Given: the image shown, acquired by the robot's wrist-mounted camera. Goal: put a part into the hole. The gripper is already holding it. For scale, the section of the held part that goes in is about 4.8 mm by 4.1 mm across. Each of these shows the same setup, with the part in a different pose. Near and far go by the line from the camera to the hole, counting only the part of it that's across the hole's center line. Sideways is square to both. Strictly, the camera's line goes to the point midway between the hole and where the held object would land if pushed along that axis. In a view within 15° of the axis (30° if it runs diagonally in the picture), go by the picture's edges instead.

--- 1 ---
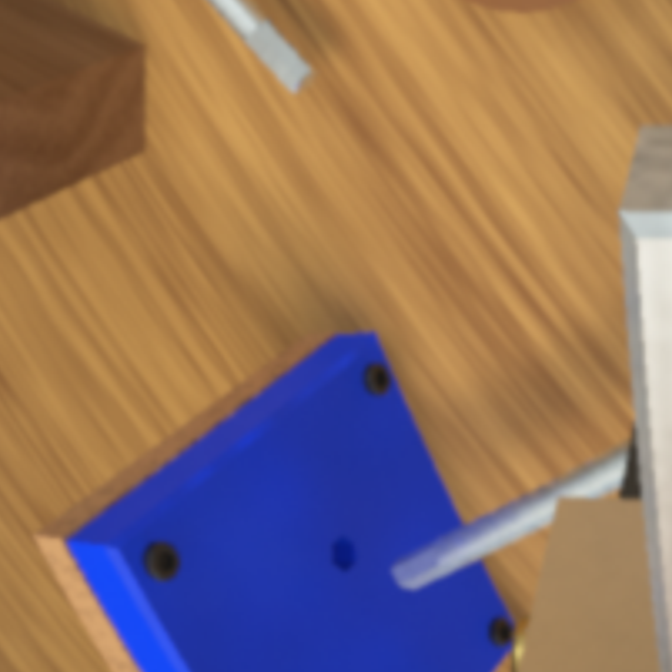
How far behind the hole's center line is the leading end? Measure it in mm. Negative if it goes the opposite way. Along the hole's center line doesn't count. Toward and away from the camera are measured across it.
1.6

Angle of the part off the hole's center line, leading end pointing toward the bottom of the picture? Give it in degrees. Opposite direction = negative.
18

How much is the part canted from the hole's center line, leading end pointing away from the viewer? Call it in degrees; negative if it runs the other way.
10

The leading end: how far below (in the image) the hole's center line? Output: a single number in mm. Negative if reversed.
2.6

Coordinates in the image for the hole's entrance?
(344, 553)

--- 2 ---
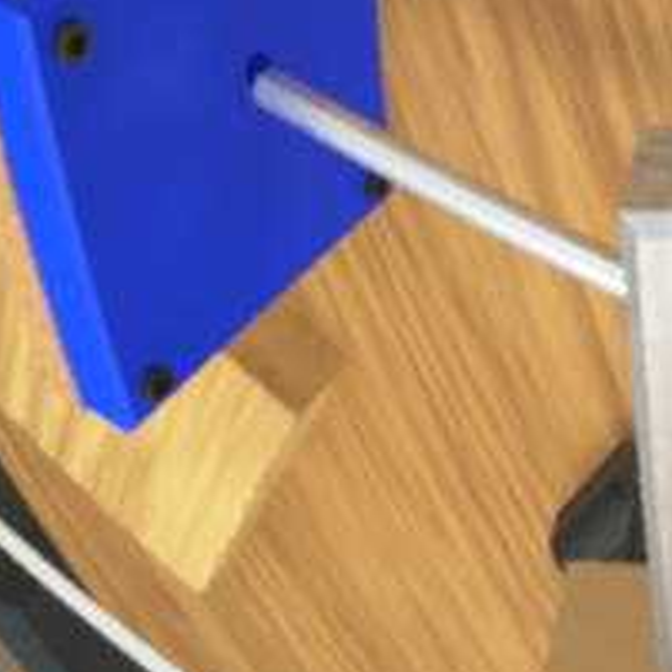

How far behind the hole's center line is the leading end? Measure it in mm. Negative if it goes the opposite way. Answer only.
-3.4

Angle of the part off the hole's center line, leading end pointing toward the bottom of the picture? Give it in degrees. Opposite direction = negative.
-8

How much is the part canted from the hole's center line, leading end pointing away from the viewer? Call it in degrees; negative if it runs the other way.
-7

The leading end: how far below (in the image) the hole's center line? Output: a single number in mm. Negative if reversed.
1.7

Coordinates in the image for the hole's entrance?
(258, 68)

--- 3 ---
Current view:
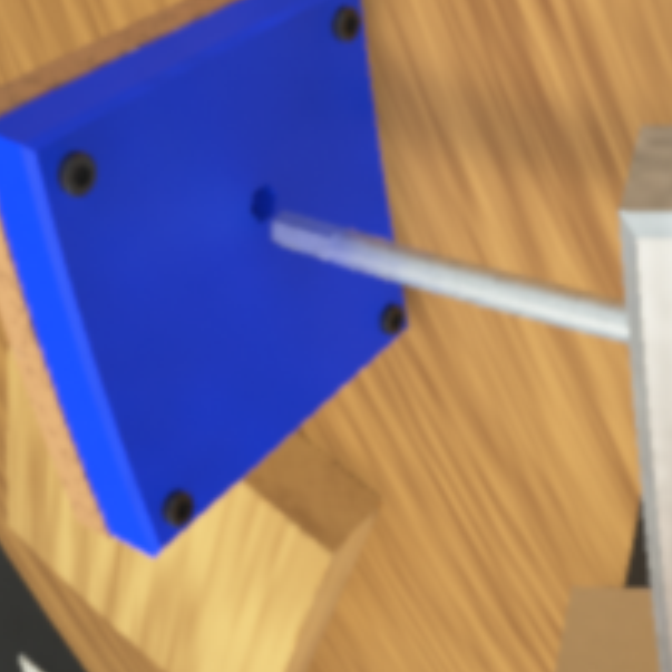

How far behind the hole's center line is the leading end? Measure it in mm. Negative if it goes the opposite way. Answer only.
2.0

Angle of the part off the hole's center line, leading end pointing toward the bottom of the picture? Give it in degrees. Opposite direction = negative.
0

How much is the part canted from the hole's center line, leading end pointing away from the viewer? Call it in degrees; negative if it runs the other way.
0

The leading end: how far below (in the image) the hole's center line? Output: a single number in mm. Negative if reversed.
2.3

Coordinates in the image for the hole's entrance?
(263, 203)

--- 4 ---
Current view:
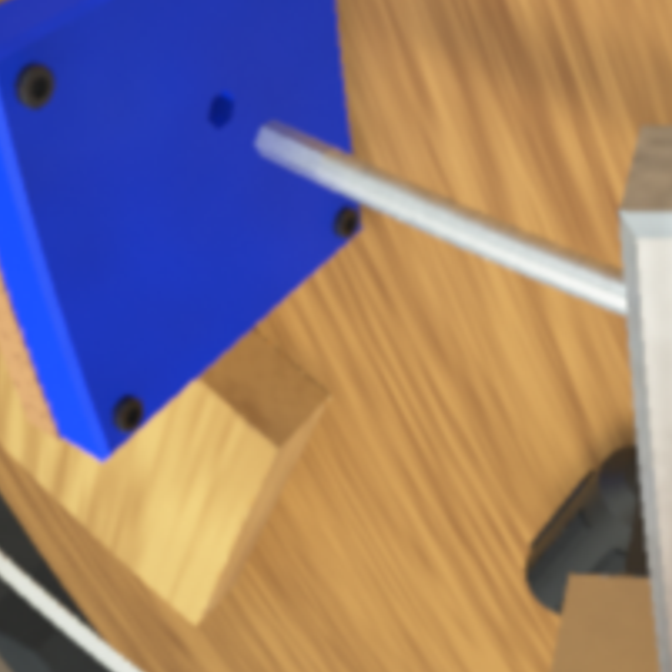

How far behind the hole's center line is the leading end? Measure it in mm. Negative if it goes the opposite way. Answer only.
-1.2

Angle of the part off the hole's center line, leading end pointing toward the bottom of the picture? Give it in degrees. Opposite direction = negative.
-4

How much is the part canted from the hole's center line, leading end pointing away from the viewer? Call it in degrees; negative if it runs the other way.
-4

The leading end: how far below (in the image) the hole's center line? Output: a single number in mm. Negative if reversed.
1.2

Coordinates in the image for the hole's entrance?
(221, 109)

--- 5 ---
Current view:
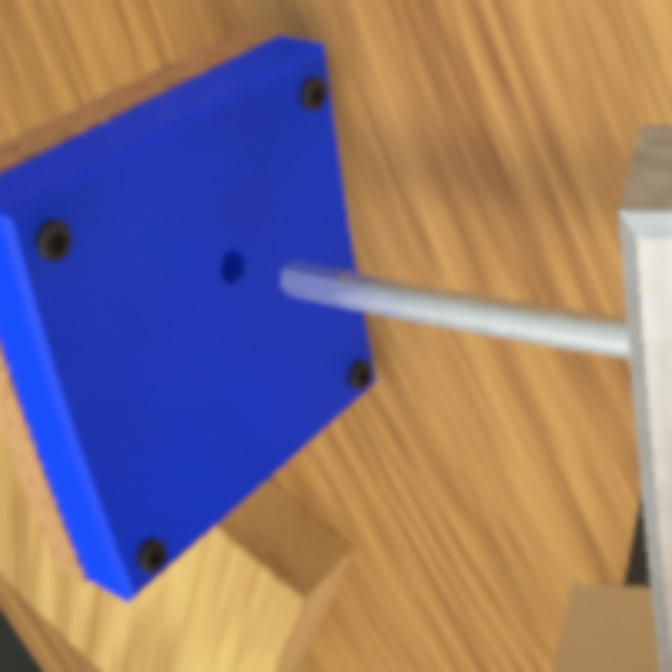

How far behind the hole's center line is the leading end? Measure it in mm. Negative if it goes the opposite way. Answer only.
1.1

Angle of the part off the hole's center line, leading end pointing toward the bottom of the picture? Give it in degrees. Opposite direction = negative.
4

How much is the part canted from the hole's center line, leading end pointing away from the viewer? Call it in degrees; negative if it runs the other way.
3

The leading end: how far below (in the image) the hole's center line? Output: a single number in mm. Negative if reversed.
-0.9

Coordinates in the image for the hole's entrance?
(233, 266)

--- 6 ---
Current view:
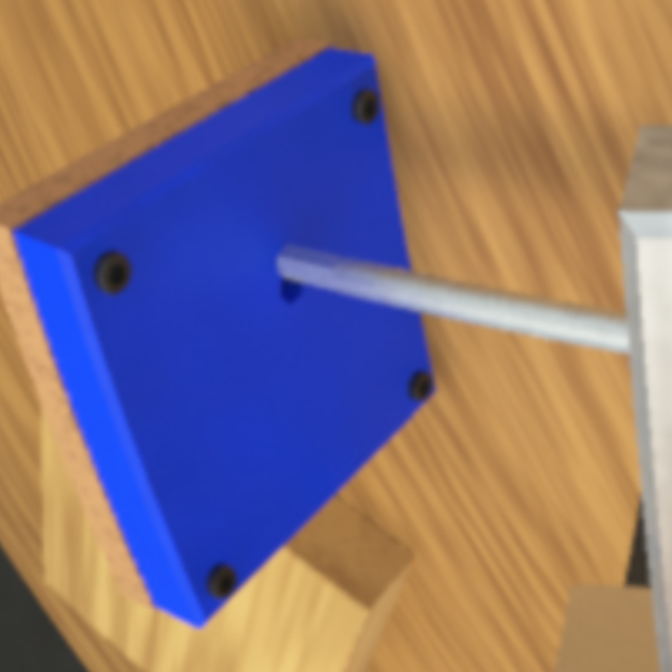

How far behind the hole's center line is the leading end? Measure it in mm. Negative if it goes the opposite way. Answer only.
-3.1

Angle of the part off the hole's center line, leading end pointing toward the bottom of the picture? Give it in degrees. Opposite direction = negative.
2

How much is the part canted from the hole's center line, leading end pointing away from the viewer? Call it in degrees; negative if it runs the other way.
1

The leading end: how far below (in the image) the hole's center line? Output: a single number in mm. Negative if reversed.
-2.9

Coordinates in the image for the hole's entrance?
(292, 285)

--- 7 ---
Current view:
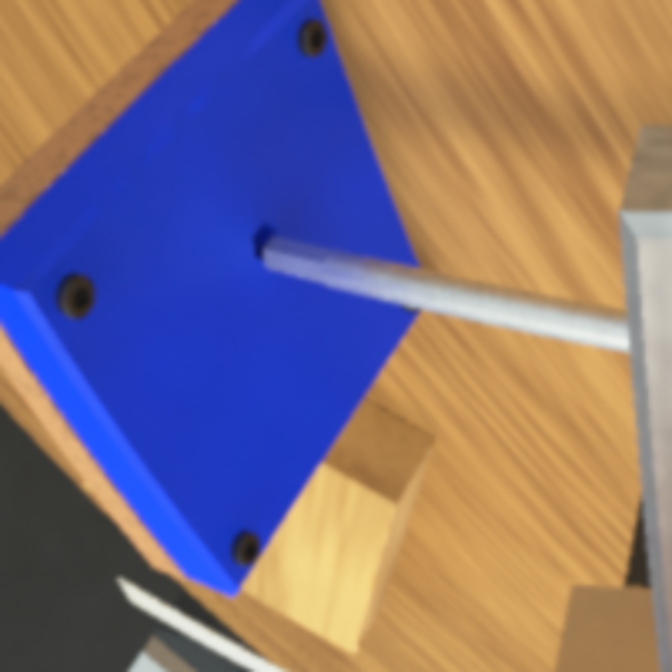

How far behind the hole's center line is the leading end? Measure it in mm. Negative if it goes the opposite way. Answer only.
1.9

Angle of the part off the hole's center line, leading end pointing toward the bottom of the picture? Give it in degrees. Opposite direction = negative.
0

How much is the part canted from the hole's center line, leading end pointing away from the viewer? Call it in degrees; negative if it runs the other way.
0

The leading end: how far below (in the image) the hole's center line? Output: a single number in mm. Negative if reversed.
1.1

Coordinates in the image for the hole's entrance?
(265, 242)

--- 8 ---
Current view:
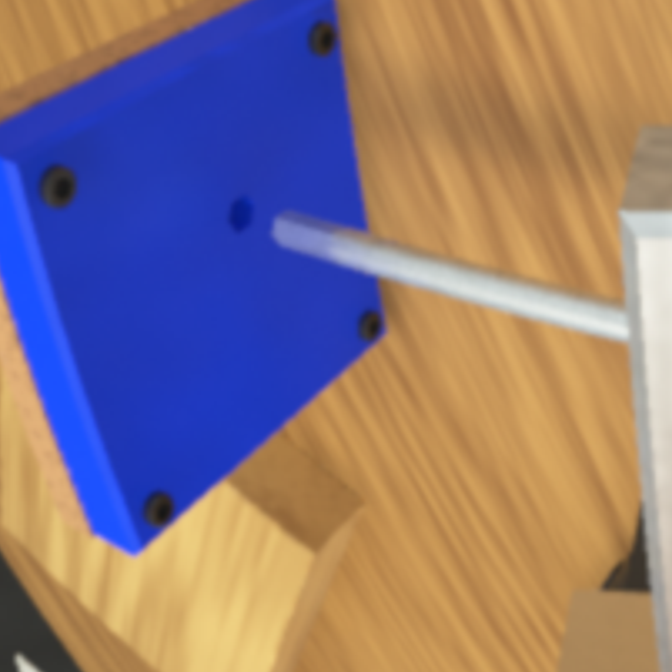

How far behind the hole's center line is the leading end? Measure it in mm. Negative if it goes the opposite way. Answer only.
0.0

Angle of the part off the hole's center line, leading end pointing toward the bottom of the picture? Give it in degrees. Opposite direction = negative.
0

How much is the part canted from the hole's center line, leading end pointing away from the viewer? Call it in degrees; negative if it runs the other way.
0

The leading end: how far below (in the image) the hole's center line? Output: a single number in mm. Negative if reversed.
0.0

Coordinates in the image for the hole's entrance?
(241, 213)
